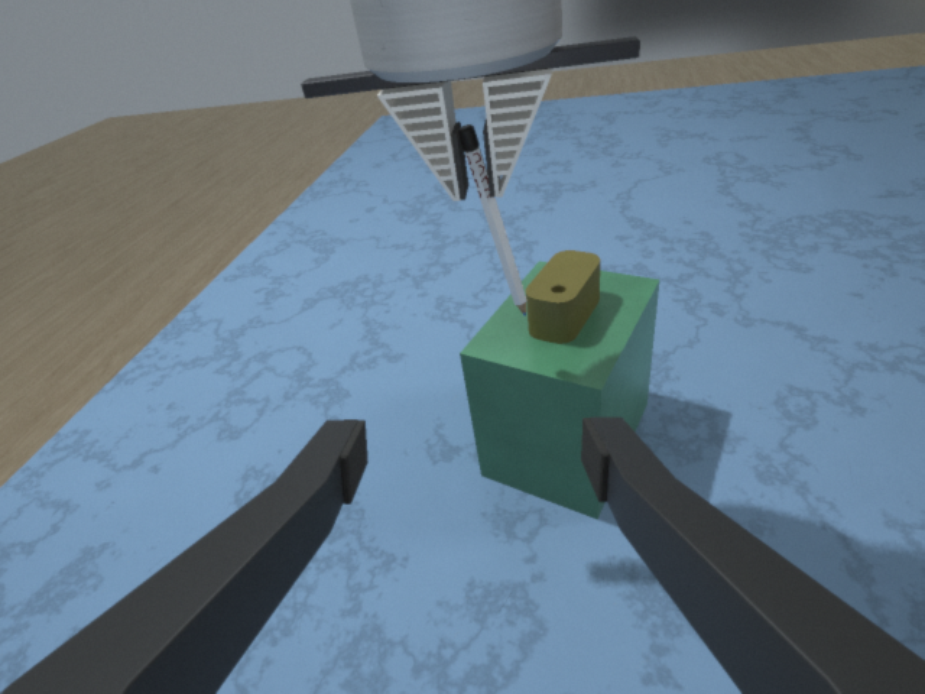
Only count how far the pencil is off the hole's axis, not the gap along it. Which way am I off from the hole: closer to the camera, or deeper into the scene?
Closer to the camera.
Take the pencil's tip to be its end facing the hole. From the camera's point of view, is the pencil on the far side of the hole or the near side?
The near side
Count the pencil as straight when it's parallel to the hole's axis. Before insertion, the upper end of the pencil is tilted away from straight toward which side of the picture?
Left
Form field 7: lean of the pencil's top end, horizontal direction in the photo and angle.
Left, 11.0°
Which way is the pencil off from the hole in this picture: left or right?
left
